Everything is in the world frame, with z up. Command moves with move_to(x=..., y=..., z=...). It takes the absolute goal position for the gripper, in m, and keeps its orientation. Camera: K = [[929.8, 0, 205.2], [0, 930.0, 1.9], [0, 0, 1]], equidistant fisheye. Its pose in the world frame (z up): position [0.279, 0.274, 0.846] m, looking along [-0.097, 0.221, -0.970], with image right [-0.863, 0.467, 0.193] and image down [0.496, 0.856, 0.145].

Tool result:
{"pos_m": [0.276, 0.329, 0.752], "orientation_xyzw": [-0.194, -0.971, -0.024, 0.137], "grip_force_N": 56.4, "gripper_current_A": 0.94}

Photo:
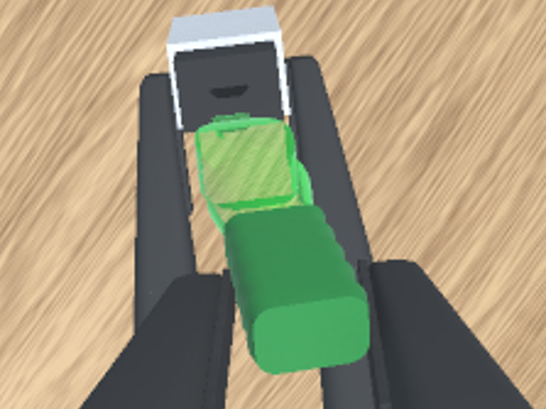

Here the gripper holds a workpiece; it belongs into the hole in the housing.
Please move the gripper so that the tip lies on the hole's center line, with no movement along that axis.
move_to(x=0.275, y=0.328, z=0.752)
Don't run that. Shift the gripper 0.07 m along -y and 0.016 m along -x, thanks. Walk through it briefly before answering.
Now at [0.276, 0.329, 0.752]
Move by [-0.016, -0.070, 0.000]
x: 0.276 - 0.016 = 0.260
y: 0.329 - 0.070 = 0.259
z: 0.752 + 0.000 = 0.752
=> move_to(x=0.260, y=0.259, z=0.752)
